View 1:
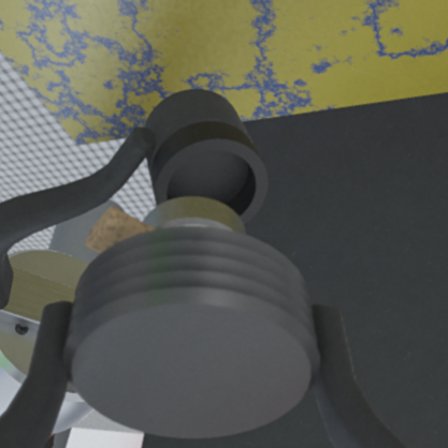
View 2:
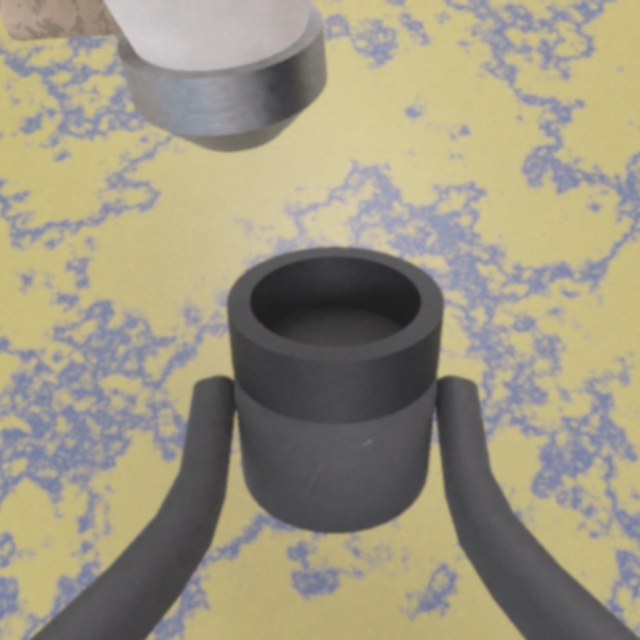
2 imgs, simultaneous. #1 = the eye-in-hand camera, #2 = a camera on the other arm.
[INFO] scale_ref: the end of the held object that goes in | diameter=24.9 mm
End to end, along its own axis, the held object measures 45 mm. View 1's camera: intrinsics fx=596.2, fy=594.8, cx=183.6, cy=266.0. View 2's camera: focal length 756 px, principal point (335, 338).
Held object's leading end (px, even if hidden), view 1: (192, 221)
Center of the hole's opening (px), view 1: (211, 191)
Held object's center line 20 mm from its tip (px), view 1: (191, 282)
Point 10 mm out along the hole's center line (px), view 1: (218, 210)
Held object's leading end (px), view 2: (238, 125)
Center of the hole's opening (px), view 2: (335, 297)
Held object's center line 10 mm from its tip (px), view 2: (224, 53)
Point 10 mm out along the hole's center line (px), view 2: (335, 237)
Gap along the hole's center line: 25.8 mm
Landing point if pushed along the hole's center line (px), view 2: (250, 291)
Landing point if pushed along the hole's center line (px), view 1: (177, 167)
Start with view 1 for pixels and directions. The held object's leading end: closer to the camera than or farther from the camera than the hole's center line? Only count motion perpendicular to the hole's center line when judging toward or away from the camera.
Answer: Closer
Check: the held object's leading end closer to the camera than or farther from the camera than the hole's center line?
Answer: Closer
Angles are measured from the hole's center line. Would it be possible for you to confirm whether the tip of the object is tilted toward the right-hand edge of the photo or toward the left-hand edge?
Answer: It is tilted toward the right-hand edge.
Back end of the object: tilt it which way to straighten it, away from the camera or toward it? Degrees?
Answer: Toward the camera, 4°
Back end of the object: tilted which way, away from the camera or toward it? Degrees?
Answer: Away from the camera, 4°
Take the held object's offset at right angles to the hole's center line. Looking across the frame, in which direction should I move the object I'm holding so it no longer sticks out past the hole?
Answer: To the right.
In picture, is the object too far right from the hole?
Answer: No
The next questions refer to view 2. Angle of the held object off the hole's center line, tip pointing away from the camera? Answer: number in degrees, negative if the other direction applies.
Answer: 11
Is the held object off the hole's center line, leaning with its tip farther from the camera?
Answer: Yes
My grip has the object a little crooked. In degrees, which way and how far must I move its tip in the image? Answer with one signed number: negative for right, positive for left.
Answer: 5°
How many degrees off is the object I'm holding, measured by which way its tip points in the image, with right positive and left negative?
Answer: 5°
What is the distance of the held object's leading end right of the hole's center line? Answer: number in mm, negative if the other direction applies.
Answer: -12.8
